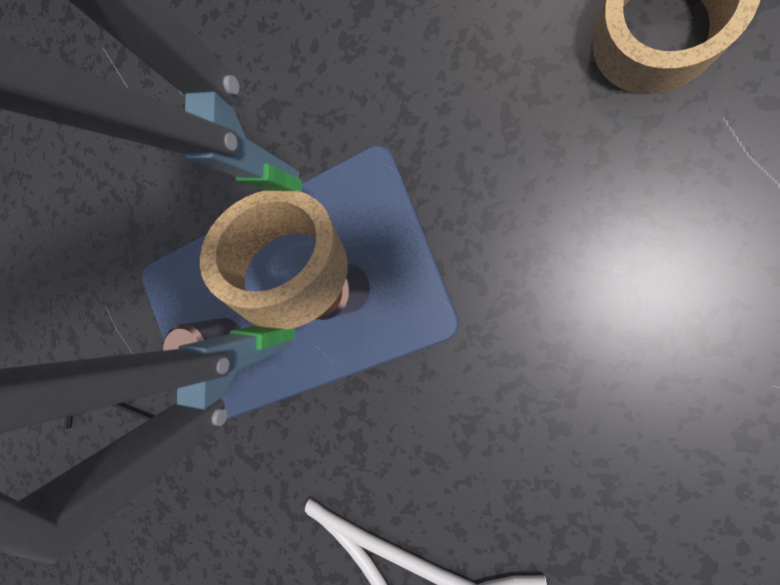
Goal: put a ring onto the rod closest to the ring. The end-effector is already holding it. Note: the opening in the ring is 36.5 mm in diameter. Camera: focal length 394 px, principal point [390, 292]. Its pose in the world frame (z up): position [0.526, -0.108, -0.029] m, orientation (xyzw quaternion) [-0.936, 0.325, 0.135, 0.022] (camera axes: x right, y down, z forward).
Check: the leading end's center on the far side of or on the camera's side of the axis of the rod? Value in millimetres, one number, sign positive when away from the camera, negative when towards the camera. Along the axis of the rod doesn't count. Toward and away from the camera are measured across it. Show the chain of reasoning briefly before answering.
Leading end at [288, 272], rod at [319, 290]
Gap along the axis ≈ 13.1 mm
Pushed straight on, it lands at [304, 272]
Its miss has a component of 14.0 px away from the camera
Scale that way ≈ 2.13 px/mm
Offset = 14.0 / 2.13 = 6.6 mm
=> +6.6
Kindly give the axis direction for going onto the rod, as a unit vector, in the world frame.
[0.00, 0.00, -1.00]
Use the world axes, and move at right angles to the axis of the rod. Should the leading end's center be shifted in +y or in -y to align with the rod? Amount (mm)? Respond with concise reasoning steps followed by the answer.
Move down in the image ≈ 8.1 mm, along [-0.59, -0.81, 0.00]
Move away from the camera ≈ -6.6 mm, along [-0.81, 0.59, 0.00]
y: 8.1 × -0.81 + -6.6 × 0.59 = -10.5 mm
=> 10.5 mm -y
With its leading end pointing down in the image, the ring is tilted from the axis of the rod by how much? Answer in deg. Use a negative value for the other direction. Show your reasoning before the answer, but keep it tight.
Leading end at [288, 272]
20 mm back along its center line: [267, 246]
If it were straight, that would be at [259, 272]
The difference has a component of 26.1 px up in the image
At about 2.86 px/mm, that's 26.1 / 2.86 = 9.1 mm
Its tail end leans asin(9.1 / 20) = 27° that way, so its leading end points down in the image
=> +27
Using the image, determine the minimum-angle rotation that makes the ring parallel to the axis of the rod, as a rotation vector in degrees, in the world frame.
[18, -22, 0]
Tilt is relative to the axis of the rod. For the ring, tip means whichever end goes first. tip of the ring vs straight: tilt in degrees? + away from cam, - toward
+8°
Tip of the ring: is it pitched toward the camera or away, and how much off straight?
Away, 8°
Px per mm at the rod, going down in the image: 2.3
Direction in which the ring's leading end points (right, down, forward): [0.14, 0.42, 0.90]
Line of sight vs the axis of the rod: 26°
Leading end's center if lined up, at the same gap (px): [304, 292]
